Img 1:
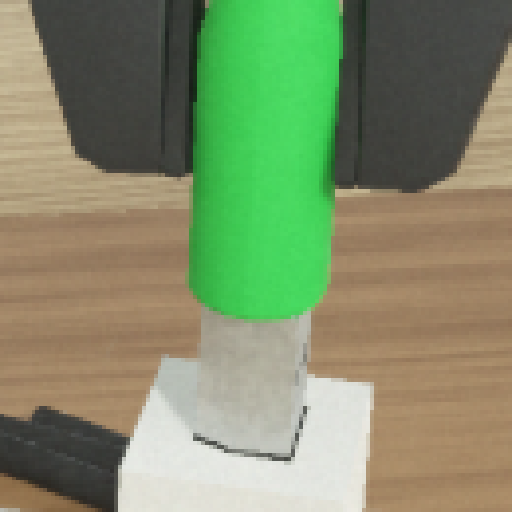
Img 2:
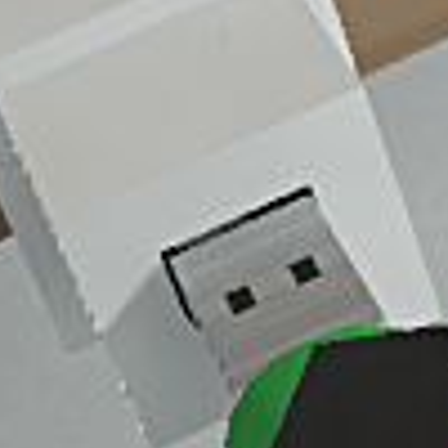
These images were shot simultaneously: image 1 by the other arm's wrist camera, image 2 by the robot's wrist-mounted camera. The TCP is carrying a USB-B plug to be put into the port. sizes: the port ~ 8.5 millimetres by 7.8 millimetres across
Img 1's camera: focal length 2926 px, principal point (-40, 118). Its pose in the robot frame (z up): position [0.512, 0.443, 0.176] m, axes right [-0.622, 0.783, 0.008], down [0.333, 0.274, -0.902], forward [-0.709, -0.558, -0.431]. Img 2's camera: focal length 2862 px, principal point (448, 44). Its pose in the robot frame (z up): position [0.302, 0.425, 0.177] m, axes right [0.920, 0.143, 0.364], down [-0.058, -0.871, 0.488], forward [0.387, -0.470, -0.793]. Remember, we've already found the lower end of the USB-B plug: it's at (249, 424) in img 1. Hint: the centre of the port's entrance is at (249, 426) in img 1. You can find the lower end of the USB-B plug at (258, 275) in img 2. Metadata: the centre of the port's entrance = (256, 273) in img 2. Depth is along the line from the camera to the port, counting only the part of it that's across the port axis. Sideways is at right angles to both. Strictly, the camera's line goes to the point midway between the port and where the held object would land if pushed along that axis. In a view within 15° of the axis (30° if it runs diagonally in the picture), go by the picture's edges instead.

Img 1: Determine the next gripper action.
It's lined up and straight, so guide it straight in.
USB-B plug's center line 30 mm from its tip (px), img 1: (270, 63)
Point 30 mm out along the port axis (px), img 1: (271, 65)
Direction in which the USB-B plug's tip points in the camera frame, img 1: [-0.01, 0.90, 0.43]
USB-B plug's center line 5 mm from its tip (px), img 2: (288, 329)
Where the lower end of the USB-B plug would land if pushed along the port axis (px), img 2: (257, 273)
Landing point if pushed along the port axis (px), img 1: (249, 426)
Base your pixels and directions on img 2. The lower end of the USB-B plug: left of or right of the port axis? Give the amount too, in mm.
0.0 mm
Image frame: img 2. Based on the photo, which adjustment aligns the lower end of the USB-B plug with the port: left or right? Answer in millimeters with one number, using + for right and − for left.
0.0
